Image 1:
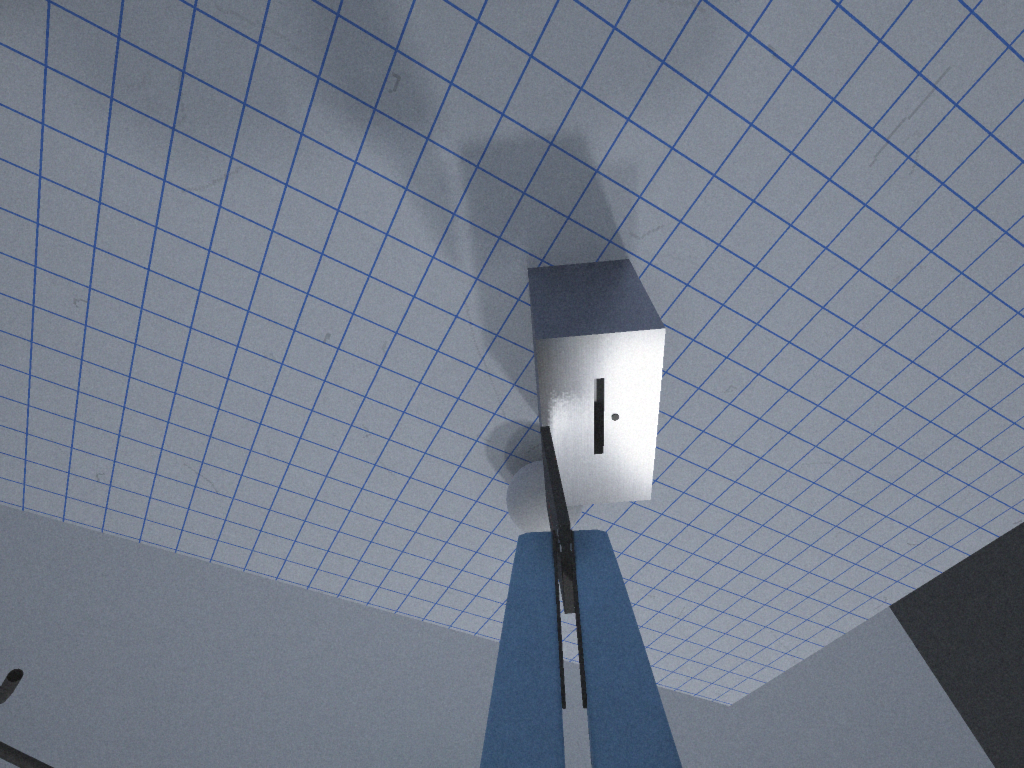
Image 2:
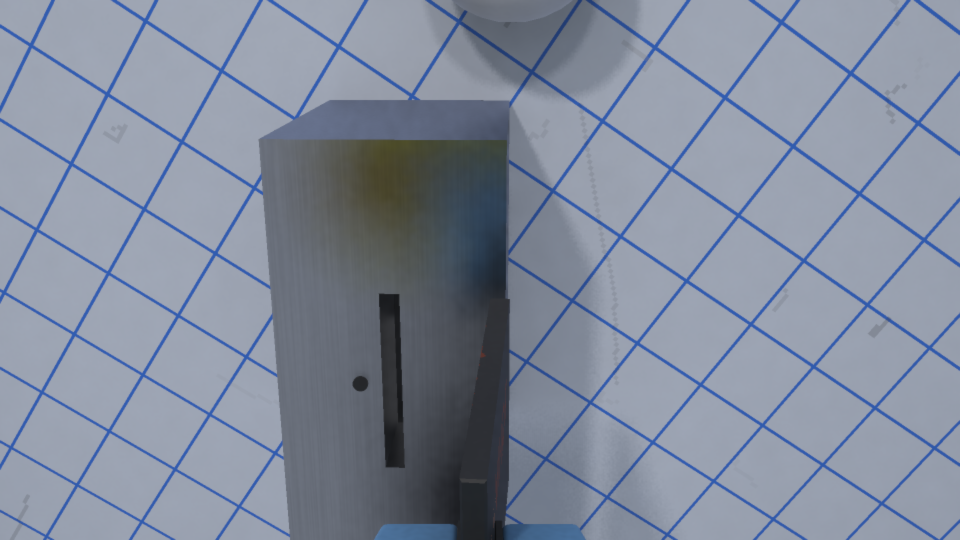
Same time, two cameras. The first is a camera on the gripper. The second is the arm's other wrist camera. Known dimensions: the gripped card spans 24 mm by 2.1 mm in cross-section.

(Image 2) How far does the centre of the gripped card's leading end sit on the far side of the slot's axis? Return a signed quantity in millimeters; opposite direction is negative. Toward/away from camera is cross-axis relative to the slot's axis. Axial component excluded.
-7.0

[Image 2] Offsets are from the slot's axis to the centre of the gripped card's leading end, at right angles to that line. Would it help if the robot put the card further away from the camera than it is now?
Yes

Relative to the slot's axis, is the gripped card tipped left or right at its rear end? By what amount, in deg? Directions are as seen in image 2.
left, 1°

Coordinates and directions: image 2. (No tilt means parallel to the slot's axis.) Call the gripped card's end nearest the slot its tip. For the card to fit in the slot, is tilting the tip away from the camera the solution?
Yes

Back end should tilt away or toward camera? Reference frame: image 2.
toward
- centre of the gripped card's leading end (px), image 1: [547, 467]
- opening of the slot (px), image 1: [599, 418]
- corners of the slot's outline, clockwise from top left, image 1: [593, 378], [604, 377], [603, 453], [593, 454]
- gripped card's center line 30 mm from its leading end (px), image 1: [565, 563]
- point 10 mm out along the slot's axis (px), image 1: [605, 444]
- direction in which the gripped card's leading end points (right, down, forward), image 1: [-0.06, -0.48, 0.88]
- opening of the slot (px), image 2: [392, 383]
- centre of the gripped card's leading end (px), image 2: [500, 392]
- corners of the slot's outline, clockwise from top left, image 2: [378, 293], [399, 293], [404, 467], [385, 467]
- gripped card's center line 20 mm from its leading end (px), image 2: [486, 506]
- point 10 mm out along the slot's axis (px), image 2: [380, 419]
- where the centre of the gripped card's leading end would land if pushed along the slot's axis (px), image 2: [501, 353]
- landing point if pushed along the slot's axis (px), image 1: [544, 436]

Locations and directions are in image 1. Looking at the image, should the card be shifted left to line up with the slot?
No

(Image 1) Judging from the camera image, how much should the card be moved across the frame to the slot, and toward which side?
14.5 mm toward the right

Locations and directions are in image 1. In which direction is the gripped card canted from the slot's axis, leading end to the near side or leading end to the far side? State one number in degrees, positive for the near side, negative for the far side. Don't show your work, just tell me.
-6

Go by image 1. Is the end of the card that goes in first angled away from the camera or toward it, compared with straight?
away
